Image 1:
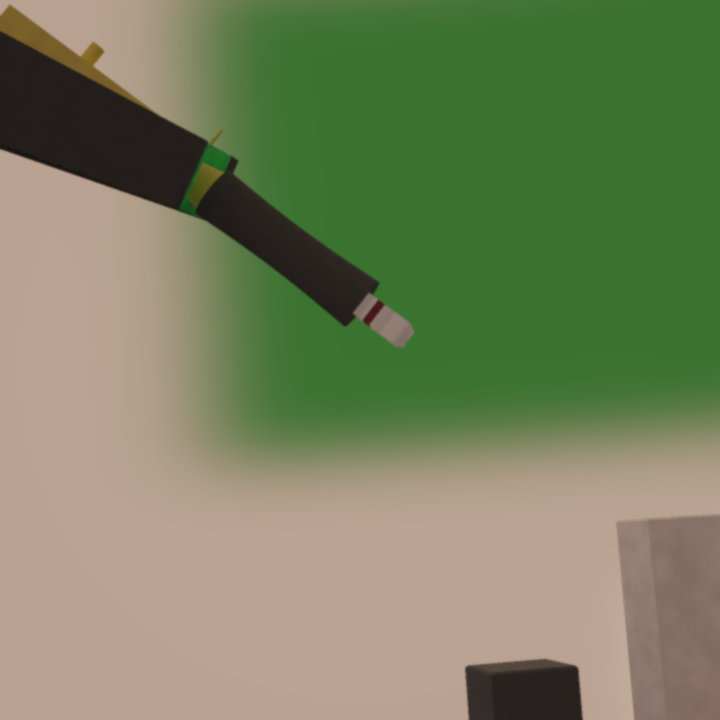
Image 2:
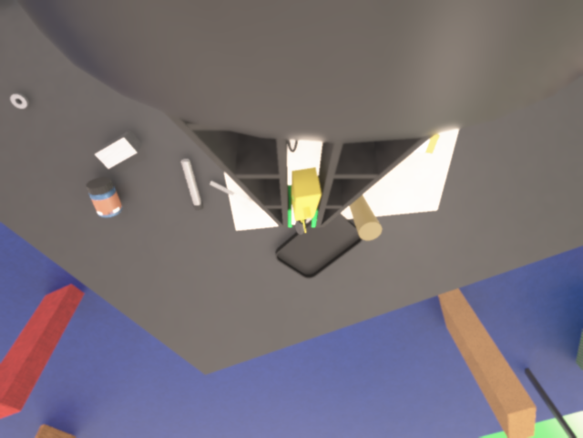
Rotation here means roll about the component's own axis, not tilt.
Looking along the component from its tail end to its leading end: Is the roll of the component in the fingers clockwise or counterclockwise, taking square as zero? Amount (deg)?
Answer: counterclockwise, 9.3 degrees
